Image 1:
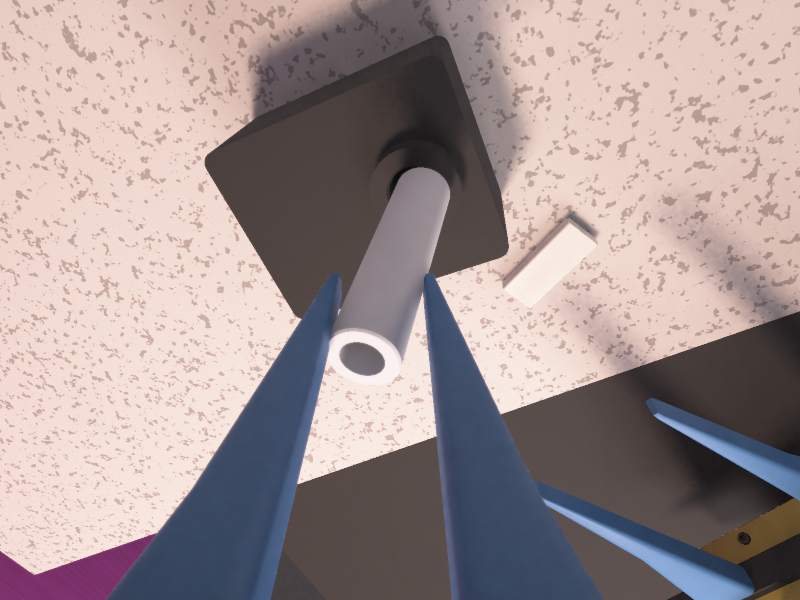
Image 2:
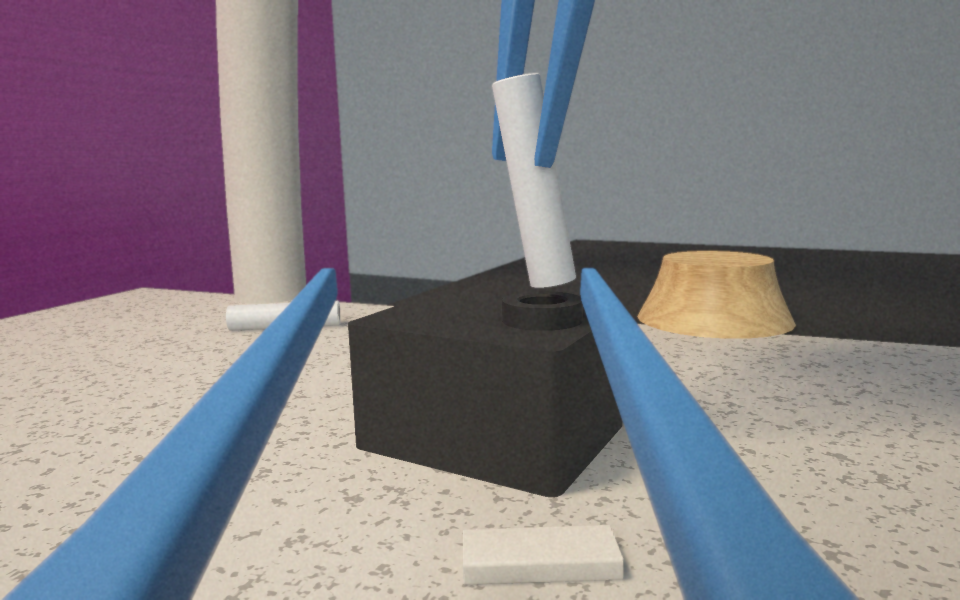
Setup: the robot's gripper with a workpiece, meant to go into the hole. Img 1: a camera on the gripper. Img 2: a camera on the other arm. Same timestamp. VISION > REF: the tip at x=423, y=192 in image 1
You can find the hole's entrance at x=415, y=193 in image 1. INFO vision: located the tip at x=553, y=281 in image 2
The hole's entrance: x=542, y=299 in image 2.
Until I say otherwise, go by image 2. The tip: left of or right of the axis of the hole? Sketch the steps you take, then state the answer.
Tip at x=553, y=281, hole at x=542, y=299
Gap along the axis ≈ 5.7 mm
Pushed straight in, it lands at x=553, y=299
Its miss has a component of 10.9 px right
Scale that way ≈ 3.27 px/mm
Offset = 10.9 / 3.27 = 3.3 mm
=> Right
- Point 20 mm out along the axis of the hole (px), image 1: x=408, y=223
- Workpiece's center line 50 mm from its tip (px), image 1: x=376, y=320
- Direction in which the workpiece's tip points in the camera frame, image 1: [0.21, -0.63, 0.75]
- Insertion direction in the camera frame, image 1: [0.10, -0.52, 0.85]
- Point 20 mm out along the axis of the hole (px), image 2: x=542, y=234
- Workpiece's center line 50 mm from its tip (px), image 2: x=522, y=114
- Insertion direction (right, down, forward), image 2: [0.02, 0.98, 0.21]
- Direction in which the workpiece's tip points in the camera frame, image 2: [0.20, 0.96, 0.21]
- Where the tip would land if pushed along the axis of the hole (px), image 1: x=424, y=185
